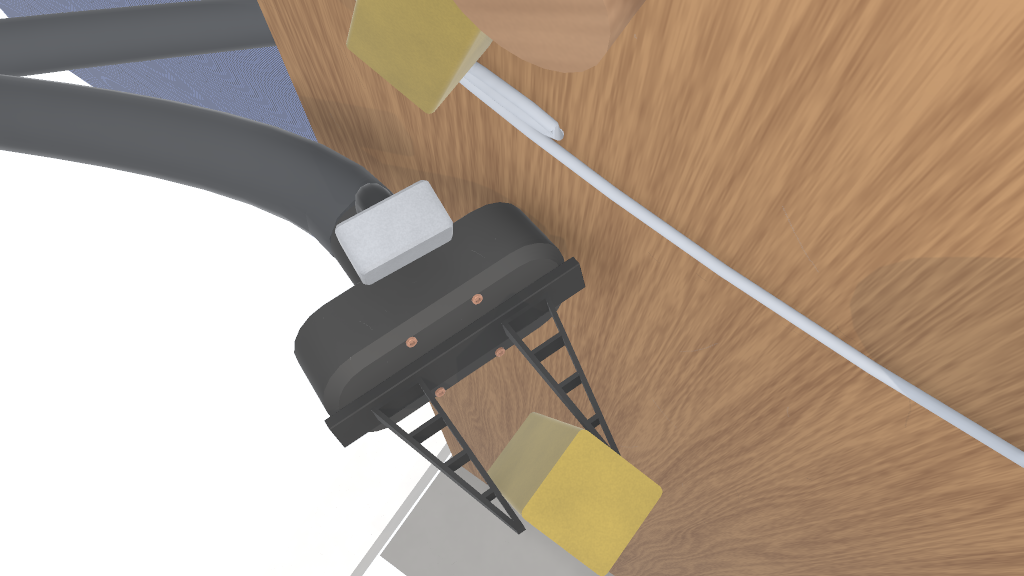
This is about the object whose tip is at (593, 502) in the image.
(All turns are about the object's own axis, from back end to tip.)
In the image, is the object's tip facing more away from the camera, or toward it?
toward
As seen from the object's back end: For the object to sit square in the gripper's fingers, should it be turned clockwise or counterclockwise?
counterclockwise
